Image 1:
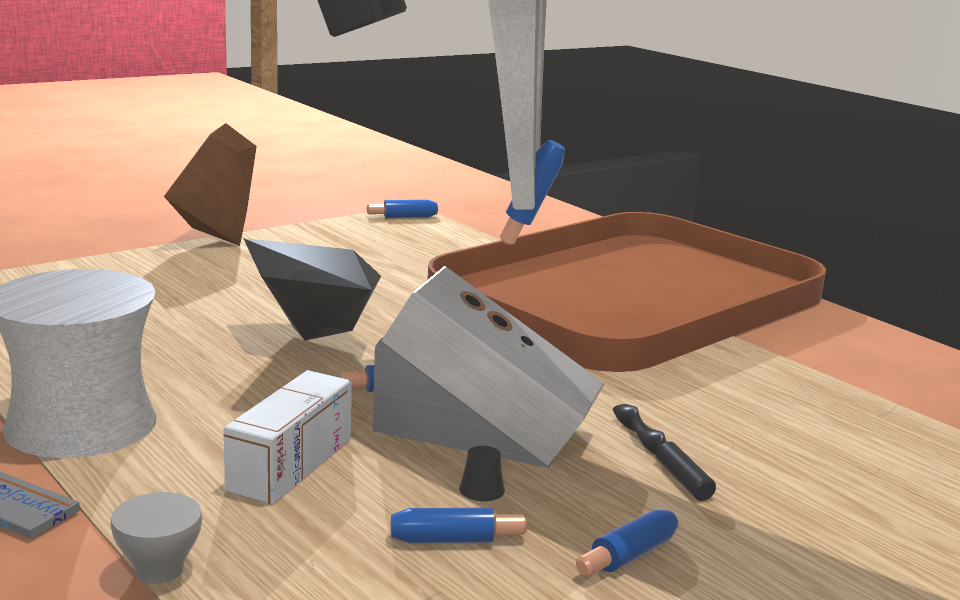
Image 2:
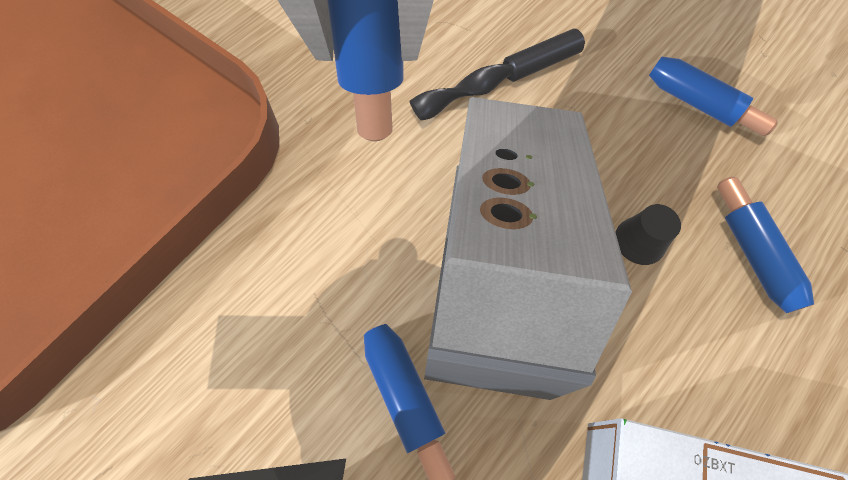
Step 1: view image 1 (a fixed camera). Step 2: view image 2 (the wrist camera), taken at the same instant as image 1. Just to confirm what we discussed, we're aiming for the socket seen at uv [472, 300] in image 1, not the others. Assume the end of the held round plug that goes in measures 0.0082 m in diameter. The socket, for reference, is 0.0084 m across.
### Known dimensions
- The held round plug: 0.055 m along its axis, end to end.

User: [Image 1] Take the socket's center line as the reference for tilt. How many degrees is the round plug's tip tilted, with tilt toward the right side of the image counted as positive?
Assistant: 6°
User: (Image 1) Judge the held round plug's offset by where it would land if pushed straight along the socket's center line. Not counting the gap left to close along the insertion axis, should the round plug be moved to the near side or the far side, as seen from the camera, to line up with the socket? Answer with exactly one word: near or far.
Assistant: near
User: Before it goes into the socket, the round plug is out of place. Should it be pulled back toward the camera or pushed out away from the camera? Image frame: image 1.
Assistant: Pulled back
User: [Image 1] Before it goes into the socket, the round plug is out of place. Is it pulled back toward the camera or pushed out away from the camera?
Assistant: Pushed out
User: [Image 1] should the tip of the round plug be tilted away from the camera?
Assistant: yes
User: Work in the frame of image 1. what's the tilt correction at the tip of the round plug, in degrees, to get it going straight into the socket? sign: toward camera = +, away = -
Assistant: -5°
